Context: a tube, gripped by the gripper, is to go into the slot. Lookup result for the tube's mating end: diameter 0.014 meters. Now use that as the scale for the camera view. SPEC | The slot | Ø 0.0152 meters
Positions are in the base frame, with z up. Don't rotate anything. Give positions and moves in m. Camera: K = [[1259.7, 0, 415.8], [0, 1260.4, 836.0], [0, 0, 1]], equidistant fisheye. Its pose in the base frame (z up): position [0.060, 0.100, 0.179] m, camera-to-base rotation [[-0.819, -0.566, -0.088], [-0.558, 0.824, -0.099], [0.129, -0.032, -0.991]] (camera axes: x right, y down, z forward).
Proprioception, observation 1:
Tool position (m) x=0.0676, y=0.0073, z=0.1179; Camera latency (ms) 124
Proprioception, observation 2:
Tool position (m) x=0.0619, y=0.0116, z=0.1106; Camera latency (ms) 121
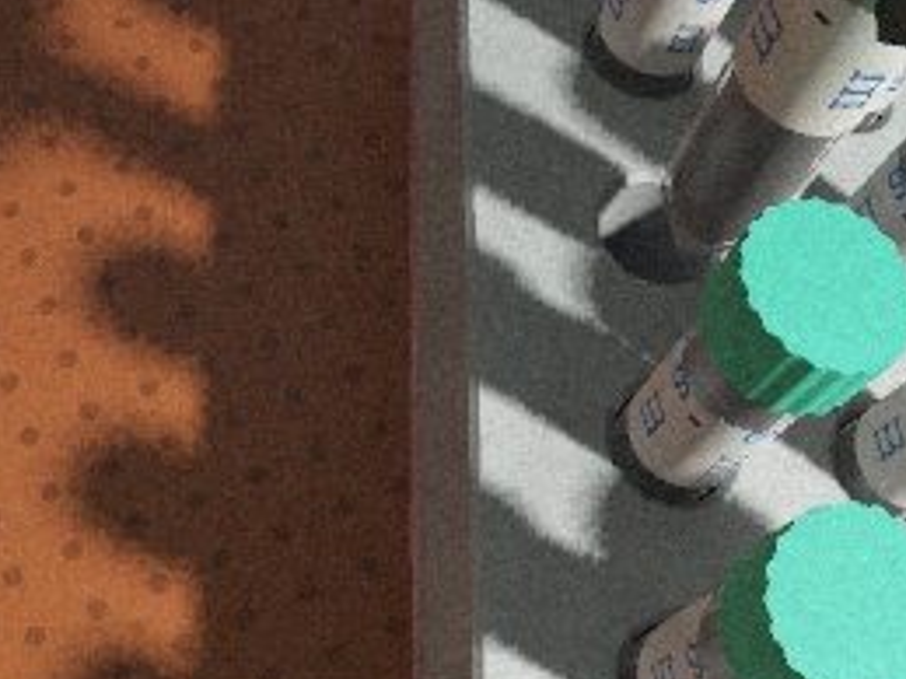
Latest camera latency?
121 ms
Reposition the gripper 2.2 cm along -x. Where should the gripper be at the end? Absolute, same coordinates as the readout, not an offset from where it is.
x=0.0399, y=0.0116, z=0.1106
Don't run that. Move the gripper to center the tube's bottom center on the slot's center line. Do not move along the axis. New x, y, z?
x=0.0658, y=0.0104, z=0.1106
